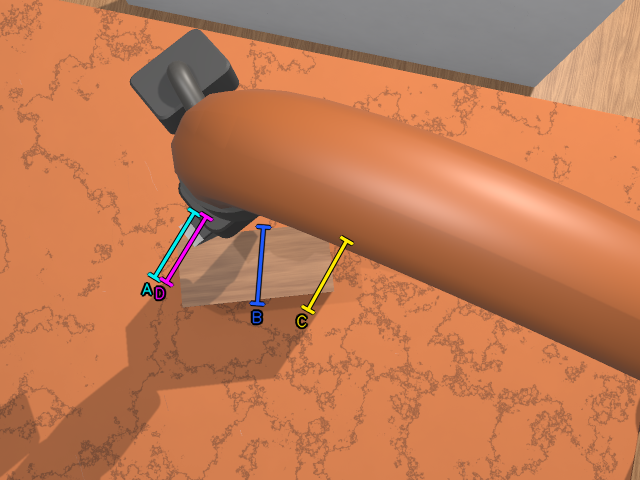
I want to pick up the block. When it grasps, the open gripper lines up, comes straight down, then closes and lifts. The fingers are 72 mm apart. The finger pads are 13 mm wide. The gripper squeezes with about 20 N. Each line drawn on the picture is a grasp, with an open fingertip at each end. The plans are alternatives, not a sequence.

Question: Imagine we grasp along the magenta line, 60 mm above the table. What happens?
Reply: It slips out of the fingers as they lift.

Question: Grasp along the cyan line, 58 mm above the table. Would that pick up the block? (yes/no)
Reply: no

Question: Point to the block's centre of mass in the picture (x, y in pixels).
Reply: [259, 266]
